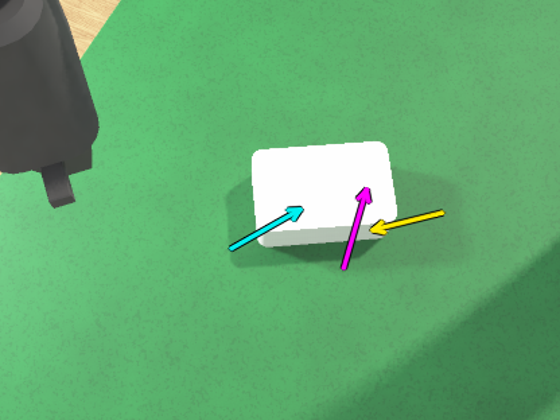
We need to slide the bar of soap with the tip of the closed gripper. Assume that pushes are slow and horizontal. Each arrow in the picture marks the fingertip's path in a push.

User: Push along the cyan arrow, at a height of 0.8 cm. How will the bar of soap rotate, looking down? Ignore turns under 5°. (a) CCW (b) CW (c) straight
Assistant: c
